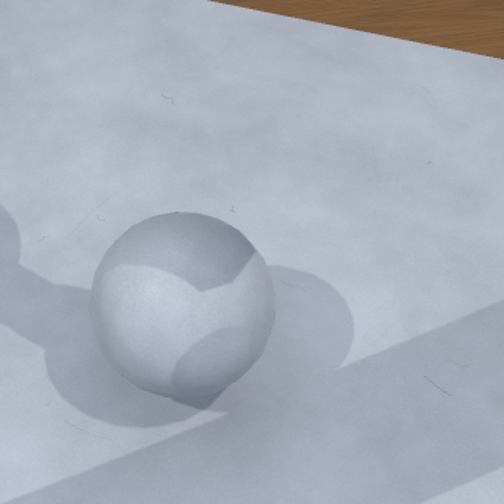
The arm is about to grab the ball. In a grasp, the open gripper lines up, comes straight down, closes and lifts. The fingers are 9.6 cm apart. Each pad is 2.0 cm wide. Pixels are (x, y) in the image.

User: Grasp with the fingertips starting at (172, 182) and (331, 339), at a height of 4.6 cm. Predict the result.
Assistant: It slips out of the fingers as they lift.
